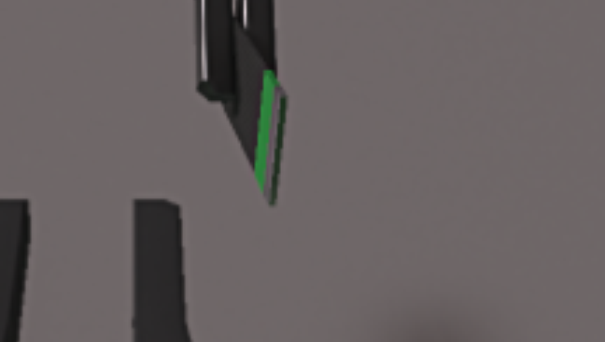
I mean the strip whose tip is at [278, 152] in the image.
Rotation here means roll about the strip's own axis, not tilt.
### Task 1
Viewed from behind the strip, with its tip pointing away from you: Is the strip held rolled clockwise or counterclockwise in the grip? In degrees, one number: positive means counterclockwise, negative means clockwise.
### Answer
-4

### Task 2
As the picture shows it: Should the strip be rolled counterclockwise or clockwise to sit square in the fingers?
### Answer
Clockwise

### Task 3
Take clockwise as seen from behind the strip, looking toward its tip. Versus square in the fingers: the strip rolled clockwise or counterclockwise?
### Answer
Clockwise

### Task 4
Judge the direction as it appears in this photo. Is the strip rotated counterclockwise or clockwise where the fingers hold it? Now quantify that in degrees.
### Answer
4 degrees counterclockwise
